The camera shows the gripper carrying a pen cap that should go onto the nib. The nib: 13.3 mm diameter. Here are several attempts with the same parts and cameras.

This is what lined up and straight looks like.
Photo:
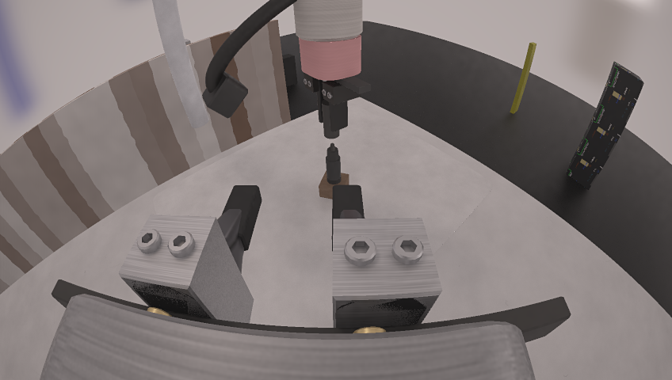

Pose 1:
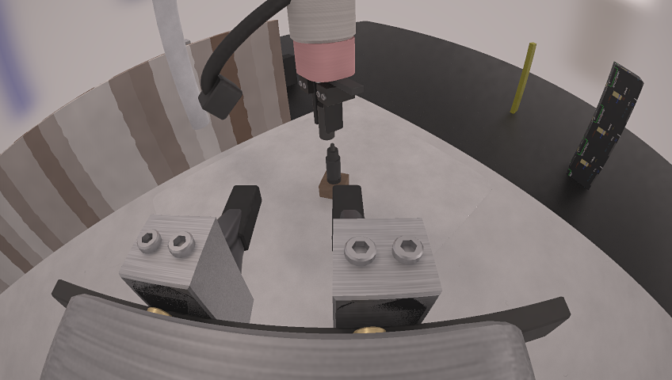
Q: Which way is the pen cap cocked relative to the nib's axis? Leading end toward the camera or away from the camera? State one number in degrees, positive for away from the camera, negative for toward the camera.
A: +1.0
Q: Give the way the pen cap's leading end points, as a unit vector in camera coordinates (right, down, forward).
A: [0.02, 0.70, 0.72]

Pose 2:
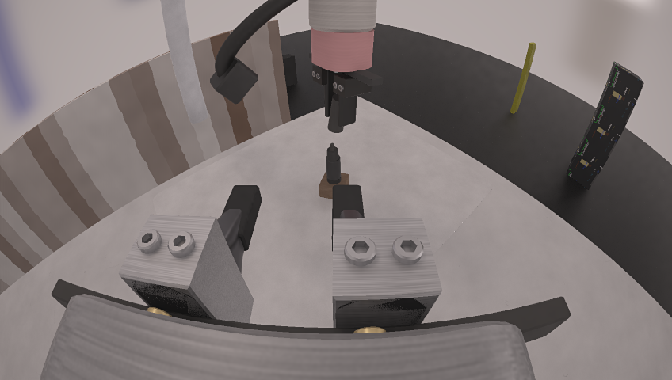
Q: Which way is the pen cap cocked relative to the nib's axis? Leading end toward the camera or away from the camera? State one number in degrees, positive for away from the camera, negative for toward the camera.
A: +7.8
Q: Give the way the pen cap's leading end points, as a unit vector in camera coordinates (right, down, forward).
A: [-0.14, 0.60, 0.78]

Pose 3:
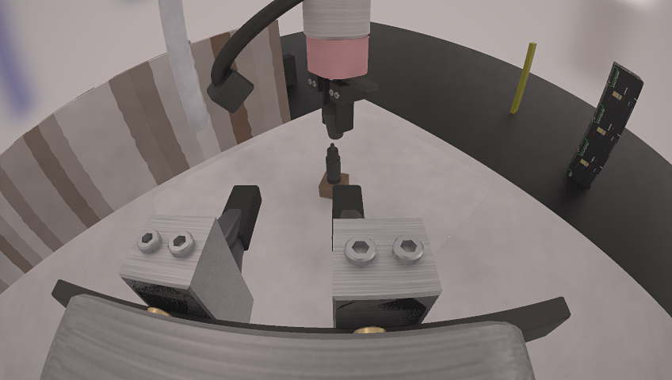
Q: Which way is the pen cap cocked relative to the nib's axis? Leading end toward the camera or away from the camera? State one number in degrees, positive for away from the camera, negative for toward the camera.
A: +18.6
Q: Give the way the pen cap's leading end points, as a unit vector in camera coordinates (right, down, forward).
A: [0.12, 0.44, 0.89]

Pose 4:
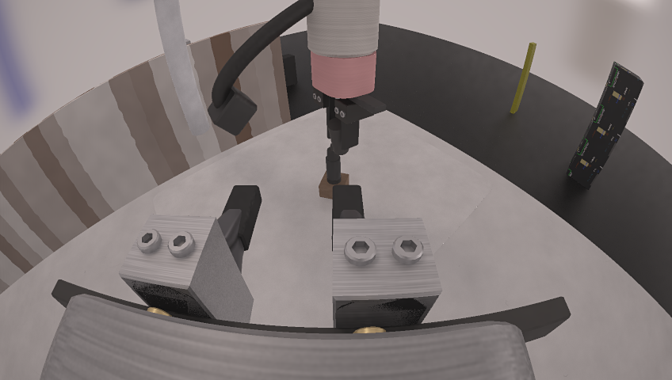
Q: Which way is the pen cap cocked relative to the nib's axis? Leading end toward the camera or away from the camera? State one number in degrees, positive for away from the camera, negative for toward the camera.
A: +16.2
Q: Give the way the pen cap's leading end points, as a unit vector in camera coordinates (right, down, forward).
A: [0.13, 0.48, 0.87]

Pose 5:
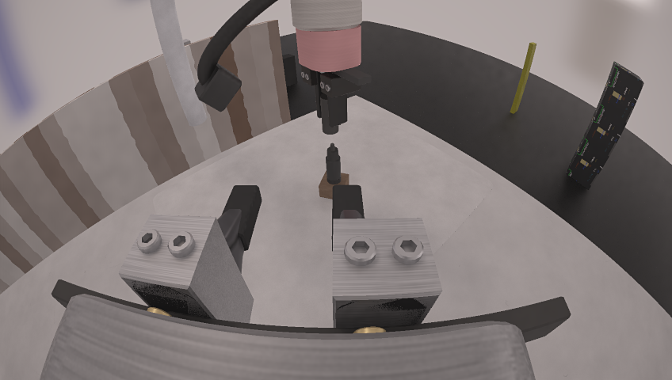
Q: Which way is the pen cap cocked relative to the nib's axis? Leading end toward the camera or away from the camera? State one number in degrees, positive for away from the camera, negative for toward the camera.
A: +0.5
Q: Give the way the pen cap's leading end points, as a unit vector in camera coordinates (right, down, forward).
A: [0.03, 0.70, 0.71]

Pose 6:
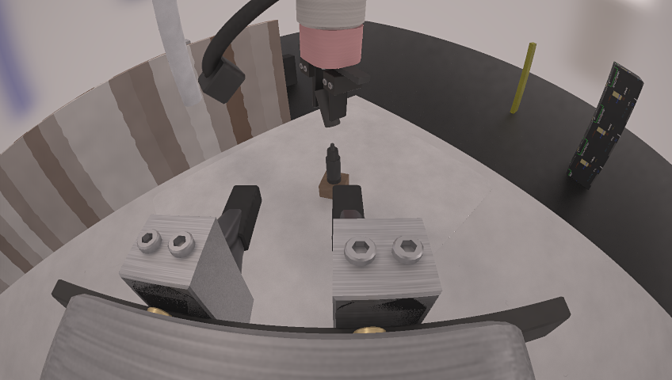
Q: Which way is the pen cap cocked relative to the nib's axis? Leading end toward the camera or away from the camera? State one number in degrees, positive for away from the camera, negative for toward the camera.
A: -19.3
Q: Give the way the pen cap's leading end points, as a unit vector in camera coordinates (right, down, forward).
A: [0.26, 0.87, 0.42]

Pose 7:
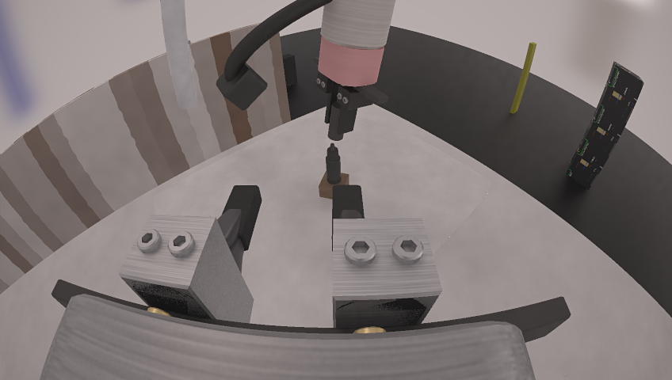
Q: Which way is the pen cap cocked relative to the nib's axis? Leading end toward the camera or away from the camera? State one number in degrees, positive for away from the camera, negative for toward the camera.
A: +2.0
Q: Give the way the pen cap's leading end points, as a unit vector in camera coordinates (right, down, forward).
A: [-0.13, 0.68, 0.72]
